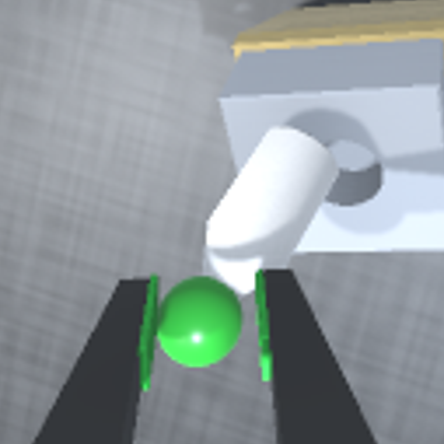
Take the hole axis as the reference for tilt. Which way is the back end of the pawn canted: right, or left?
It's canted left.
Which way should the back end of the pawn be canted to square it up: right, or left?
It should be canted right.
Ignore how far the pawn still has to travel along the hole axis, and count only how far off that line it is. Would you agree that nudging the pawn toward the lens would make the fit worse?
Yes
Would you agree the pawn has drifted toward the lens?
Yes
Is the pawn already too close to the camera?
Yes
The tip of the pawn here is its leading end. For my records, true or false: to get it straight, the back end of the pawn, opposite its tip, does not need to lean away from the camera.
True
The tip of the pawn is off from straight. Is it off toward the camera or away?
toward
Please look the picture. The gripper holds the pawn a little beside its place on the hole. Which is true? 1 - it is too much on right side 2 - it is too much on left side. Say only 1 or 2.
2
